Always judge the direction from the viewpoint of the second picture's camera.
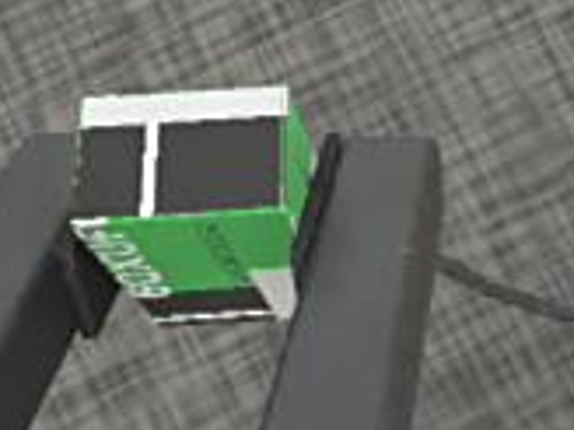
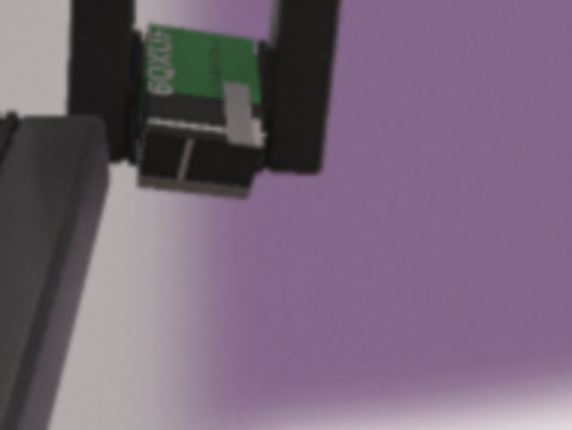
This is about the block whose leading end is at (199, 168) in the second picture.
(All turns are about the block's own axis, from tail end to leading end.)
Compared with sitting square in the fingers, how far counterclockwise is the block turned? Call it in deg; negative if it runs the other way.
-5
